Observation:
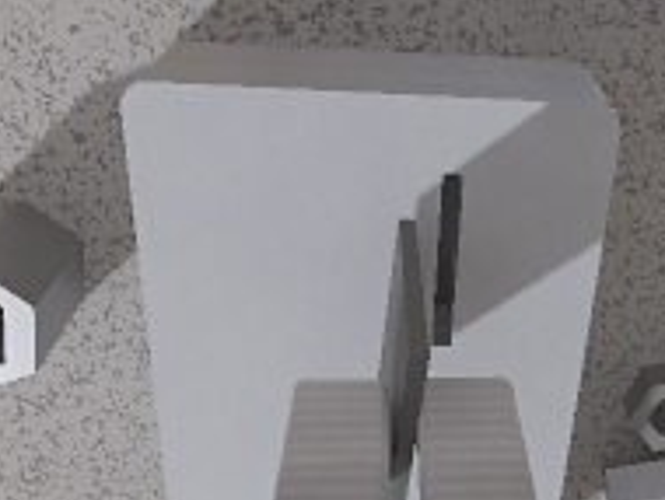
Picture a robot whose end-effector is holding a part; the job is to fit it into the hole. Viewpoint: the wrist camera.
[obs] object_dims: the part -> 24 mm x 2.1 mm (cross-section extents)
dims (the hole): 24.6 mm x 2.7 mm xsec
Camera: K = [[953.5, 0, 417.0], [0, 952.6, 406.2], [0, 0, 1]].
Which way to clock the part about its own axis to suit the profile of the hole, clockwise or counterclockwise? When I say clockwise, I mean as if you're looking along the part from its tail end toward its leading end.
Counterclockwise

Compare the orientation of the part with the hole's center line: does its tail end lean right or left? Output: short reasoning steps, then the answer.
Leading end at (395, 301)
30 mm back along its center line: (404, 439)
If it were straight, that would be at (389, 427)
The difference has a component of 14.5 px right
At about 9.35 px/mm, that's 14.5 / 9.35 = 1.6 mm
Its tail end leans asin(1.6 / 30) = 3° that way, so its leading end points left
=> Right

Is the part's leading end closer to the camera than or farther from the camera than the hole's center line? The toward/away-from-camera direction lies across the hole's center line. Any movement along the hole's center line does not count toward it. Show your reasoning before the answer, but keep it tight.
Leading end at (395, 301), hole at (446, 264)
Gap along the axis ≈ 1.5 mm
Pushed straight in, it lands at (396, 296)
Its miss has a component of 32.1 px farther from the camera
Scale that way ≈ 6.86 px/mm
Offset = 32.1 / 6.86 = 4.7 mm
=> Farther

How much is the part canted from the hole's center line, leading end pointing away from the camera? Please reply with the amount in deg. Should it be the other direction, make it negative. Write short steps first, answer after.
If it were straight, the part would be seen about 27° from end-on
It's seen about 30° from end-on
Its tail end leans 30 - 27 = 3° farther from the camera, so its leading end points closer to the camera
=> -3

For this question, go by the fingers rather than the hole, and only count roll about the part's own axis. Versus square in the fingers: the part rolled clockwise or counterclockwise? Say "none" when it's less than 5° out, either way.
Clockwise

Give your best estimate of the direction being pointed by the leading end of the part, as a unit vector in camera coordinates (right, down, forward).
[-0.05, -0.59, 0.81]

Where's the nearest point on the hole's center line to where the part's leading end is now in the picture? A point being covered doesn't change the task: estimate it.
(447, 269)
